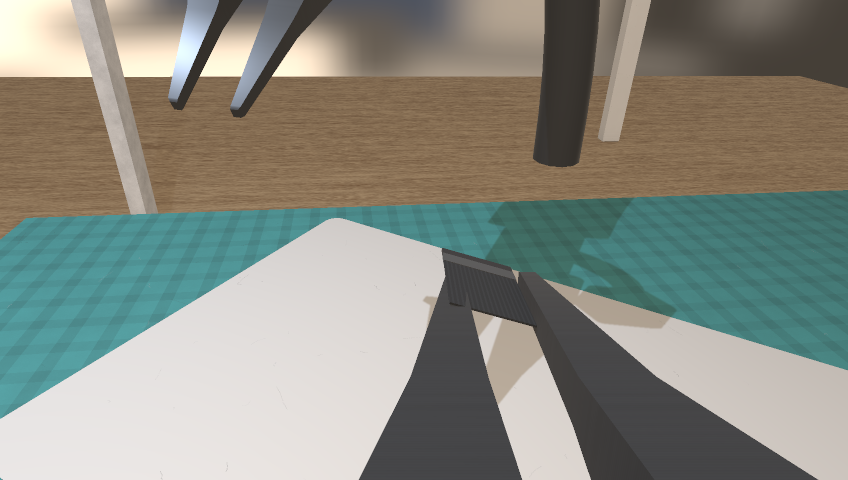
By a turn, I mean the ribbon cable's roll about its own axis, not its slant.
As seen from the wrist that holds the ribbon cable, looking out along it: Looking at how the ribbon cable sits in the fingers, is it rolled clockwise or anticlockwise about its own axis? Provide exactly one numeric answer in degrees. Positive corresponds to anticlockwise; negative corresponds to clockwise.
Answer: -16.7

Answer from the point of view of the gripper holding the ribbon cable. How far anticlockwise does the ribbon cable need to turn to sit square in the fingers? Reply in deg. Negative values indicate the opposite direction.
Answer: 16.7

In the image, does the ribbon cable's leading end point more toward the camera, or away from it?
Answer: Away

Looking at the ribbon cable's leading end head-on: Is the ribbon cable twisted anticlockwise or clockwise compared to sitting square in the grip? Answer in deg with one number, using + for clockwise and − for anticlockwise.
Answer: -16.7

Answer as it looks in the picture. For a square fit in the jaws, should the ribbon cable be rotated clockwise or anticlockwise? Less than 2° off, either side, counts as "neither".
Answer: Anticlockwise
